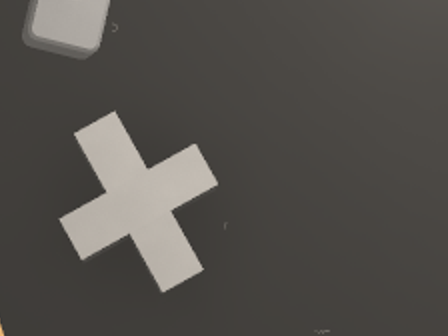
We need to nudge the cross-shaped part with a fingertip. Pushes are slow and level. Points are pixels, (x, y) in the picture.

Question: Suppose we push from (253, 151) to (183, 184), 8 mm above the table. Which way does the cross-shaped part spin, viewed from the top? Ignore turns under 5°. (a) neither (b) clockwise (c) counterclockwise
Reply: a
